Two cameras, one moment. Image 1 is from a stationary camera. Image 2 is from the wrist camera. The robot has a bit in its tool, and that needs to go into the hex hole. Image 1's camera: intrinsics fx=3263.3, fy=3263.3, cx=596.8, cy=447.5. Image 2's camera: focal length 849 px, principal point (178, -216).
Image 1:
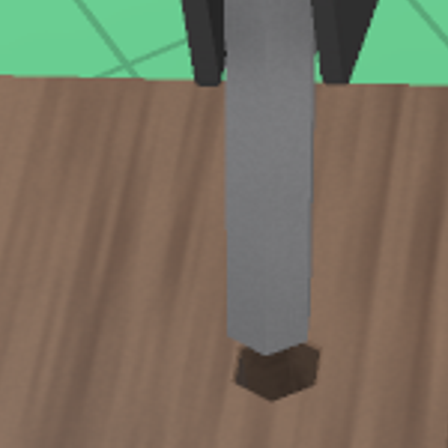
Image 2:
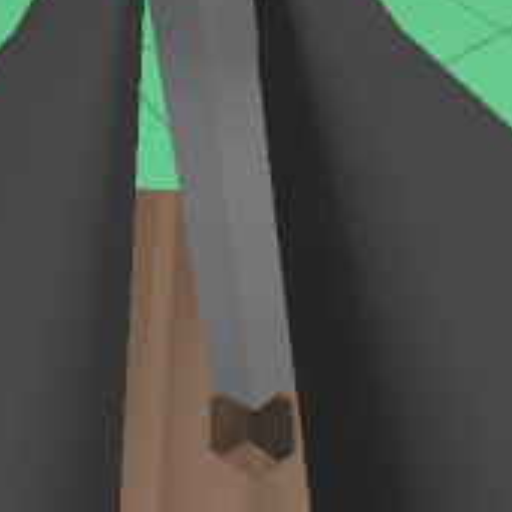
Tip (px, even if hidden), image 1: (269, 325)
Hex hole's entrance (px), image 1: (277, 365)
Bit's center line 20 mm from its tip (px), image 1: (269, 190)
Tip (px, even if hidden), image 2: (252, 364)
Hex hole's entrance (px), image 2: (251, 422)
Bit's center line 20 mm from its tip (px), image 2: (232, 221)
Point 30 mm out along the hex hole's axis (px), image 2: (258, 210)
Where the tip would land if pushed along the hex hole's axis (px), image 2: (250, 412)
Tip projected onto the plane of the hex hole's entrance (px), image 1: (276, 372)

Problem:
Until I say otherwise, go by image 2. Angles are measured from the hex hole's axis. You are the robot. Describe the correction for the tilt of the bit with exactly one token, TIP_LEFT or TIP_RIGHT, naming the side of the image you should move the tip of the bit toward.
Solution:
TIP_LEFT

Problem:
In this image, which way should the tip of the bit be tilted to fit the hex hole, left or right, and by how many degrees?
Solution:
Left, 6 degrees

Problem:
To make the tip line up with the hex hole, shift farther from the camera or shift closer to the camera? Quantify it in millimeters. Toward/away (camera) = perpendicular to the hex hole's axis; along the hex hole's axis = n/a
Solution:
1.0 mm closer

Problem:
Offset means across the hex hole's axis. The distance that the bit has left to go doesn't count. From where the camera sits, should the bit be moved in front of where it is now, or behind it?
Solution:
in front

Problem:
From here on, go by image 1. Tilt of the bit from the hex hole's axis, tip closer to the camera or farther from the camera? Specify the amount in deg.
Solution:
1 deg farther
